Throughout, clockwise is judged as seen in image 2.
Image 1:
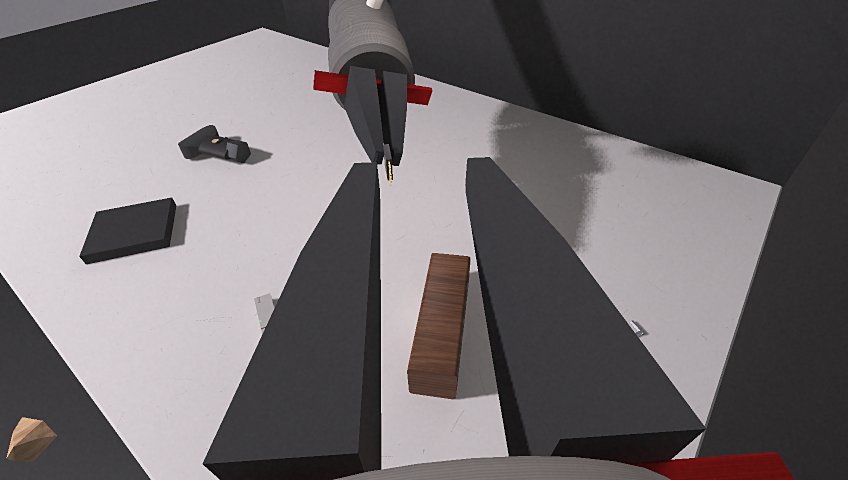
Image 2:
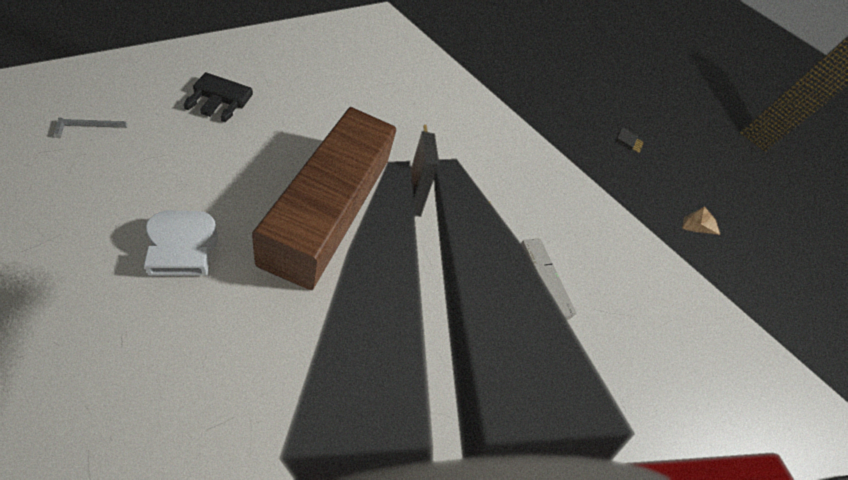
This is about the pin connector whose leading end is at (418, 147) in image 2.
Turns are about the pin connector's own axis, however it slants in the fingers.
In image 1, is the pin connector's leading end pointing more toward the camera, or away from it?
Toward

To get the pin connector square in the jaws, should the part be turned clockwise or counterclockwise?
Counterclockwise

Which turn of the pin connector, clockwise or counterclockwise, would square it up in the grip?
Counterclockwise
